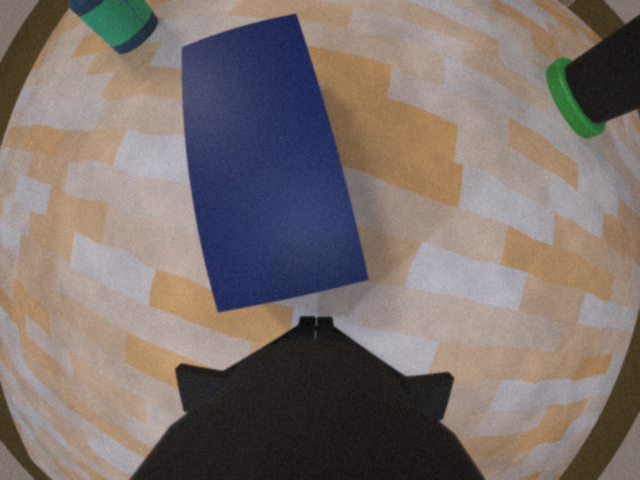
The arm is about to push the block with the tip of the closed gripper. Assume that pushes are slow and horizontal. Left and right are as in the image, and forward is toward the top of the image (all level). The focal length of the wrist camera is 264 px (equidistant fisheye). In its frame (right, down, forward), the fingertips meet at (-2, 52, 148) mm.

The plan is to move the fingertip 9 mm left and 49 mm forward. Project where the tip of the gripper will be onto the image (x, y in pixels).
(299, 244)

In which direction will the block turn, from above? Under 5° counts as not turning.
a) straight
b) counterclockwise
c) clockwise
a

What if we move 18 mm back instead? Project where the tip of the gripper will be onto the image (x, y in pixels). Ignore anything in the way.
(316, 356)

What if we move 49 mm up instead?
(314, 367)

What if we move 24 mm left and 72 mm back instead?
(280, 422)

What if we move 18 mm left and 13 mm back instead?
(286, 348)

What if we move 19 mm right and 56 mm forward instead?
(350, 232)
